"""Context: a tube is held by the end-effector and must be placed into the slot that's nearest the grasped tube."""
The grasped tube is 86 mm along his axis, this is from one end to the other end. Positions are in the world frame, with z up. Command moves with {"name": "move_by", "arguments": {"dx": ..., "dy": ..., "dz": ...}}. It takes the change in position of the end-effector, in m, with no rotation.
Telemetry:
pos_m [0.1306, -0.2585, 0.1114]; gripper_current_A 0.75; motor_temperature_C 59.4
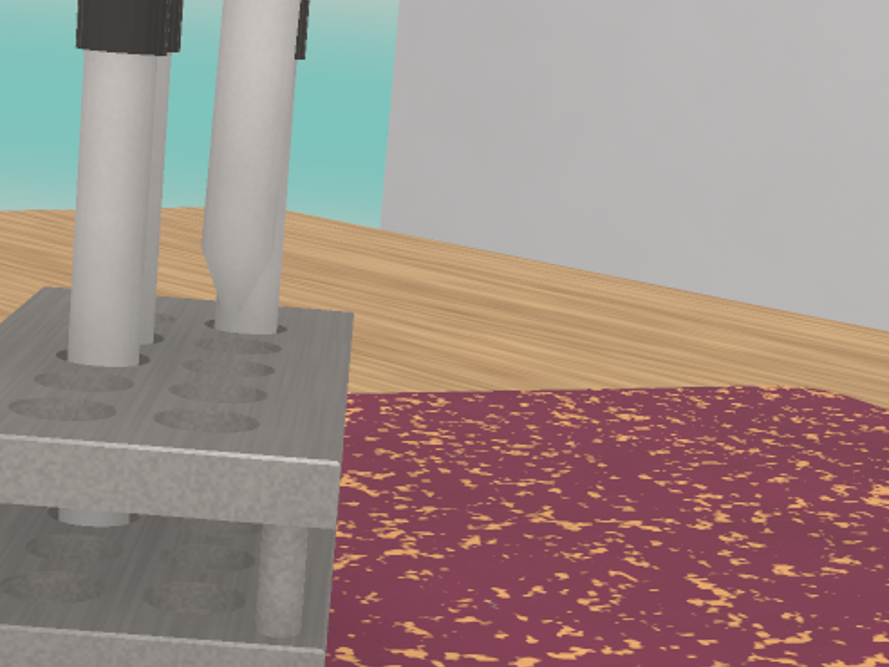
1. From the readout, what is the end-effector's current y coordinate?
-0.2585
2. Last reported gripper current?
0.75 A
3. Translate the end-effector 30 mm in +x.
{"name": "move_by", "arguments": {"dx": 0.0300, "dy": 0.0000, "dz": 0.0000}}
